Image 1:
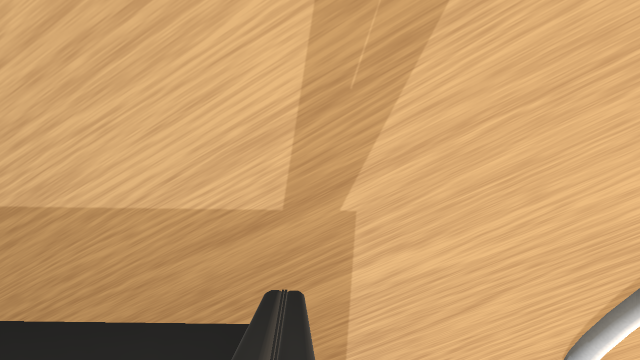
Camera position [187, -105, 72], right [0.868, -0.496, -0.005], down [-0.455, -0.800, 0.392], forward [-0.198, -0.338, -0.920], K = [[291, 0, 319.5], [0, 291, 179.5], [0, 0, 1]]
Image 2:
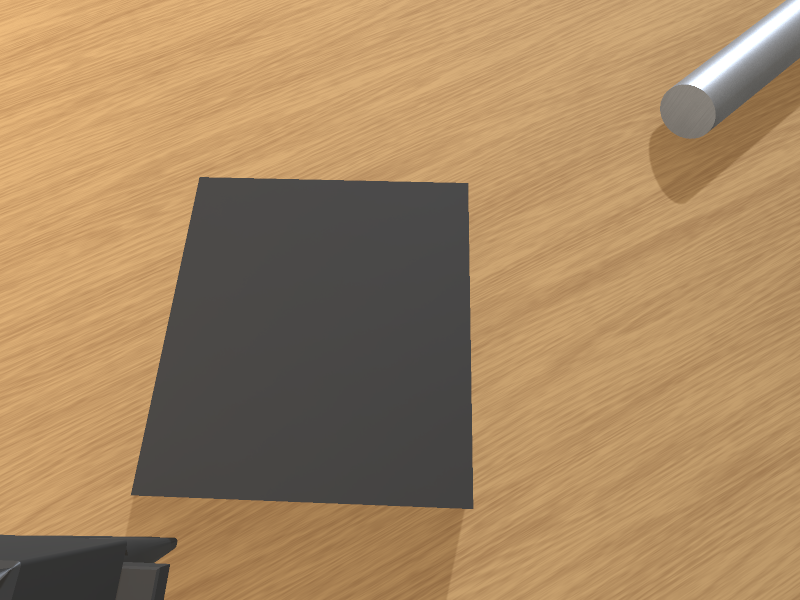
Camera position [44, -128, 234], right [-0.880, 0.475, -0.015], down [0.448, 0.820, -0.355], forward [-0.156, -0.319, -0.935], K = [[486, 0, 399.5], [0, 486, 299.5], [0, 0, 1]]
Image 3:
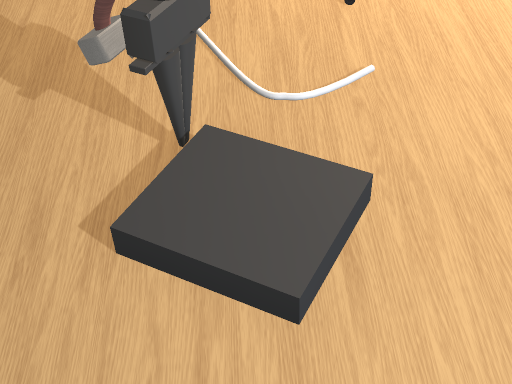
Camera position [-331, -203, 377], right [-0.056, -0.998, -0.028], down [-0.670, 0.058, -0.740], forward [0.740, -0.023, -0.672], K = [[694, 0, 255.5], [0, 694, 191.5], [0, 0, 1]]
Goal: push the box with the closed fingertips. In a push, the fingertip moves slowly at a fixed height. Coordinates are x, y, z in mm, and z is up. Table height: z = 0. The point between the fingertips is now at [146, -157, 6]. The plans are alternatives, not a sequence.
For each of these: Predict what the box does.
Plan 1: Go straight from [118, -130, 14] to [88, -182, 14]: It slides, and turns clockwise by about 5° (seen from above).
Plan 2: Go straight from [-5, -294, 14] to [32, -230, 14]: It slides along with almost no turn.
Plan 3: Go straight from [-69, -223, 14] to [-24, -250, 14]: It slides, and turns counterclockwise by about 15° (seen from above).
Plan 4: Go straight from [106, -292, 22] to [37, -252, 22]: It slides, and turns clockwise by about 20° (seen from above).
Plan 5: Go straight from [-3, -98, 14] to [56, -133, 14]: It slides, and turns clockwise by about 20° (seen from above).
